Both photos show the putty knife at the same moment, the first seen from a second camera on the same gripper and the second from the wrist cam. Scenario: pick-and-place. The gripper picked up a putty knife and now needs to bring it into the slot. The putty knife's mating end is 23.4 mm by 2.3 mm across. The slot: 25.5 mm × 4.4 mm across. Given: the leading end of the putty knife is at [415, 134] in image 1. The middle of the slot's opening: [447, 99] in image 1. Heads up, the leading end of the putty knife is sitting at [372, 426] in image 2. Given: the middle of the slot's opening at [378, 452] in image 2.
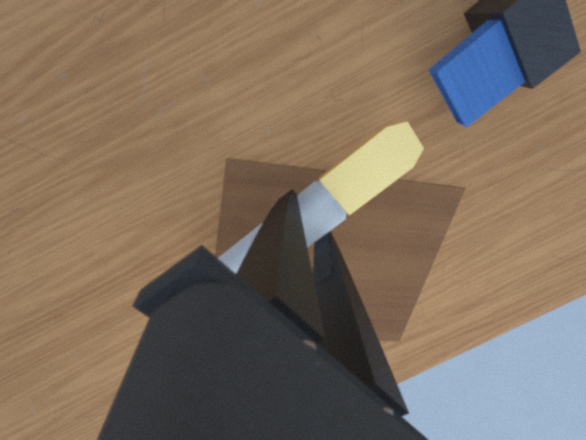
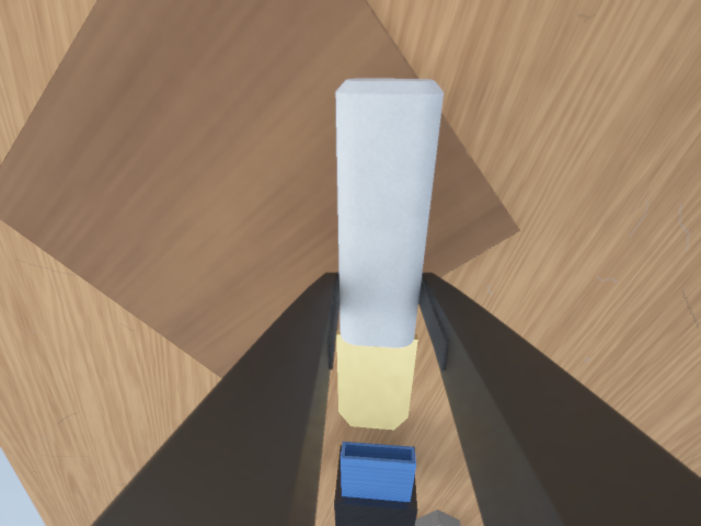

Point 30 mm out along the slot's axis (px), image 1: [387, 147]
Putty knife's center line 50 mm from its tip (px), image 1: [320, 207]
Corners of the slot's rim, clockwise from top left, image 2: [345, 444], [411, 449], [412, 460], [344, 455]
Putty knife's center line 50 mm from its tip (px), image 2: [378, 314]
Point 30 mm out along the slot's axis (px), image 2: [381, 402]
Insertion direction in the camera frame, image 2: [0.00, 0.85, 0.53]
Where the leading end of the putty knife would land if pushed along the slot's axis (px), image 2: [371, 456]
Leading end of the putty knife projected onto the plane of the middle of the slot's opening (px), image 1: [452, 105]
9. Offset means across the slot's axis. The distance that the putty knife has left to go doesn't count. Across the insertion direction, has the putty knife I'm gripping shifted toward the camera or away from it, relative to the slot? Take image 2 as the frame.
It has shifted toward the camera.
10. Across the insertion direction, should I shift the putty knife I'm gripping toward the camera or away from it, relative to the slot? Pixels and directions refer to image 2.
I should shift it away from the camera.
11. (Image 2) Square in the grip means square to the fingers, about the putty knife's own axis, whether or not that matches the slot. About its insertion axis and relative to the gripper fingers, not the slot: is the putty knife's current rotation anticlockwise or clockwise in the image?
clockwise
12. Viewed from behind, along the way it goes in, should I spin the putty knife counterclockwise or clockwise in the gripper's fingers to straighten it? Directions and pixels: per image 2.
counterclockwise
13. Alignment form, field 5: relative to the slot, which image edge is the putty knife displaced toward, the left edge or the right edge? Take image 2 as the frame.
Left edge
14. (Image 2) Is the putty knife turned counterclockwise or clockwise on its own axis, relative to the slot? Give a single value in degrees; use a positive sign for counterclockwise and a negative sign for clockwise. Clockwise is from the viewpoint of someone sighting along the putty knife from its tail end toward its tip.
-1
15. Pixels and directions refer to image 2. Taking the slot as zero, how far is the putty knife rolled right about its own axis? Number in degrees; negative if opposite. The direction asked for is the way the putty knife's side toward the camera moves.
-1
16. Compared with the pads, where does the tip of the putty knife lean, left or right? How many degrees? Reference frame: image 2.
0°
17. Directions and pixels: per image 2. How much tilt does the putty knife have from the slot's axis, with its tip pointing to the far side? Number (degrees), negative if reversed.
-2
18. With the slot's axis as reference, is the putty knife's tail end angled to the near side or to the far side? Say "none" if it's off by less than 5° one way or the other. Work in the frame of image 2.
none
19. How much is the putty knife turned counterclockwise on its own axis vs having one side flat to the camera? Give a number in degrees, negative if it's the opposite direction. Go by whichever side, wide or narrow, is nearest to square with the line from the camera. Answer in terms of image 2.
0
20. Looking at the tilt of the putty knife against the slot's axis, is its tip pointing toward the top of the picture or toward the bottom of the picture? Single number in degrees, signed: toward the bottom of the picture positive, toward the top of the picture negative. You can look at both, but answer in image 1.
1
